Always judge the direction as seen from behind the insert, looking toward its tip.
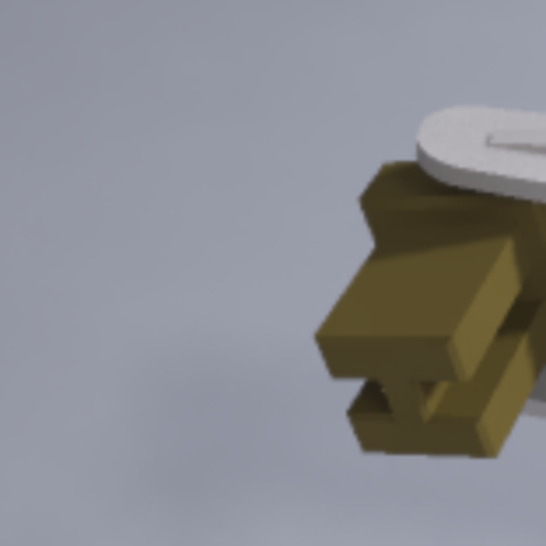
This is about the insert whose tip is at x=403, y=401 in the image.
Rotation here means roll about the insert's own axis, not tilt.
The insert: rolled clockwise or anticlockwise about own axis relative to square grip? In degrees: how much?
clockwise, 20 degrees
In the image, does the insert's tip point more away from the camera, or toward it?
toward
